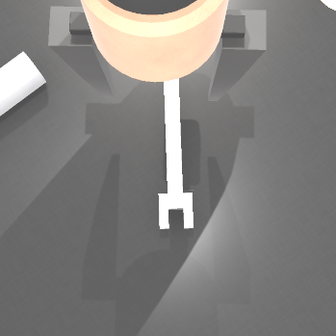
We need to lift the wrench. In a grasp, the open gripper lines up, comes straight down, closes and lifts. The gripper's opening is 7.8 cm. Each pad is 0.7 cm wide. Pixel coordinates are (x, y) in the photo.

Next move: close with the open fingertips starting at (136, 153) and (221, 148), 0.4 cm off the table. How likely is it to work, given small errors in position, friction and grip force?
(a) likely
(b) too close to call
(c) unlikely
a
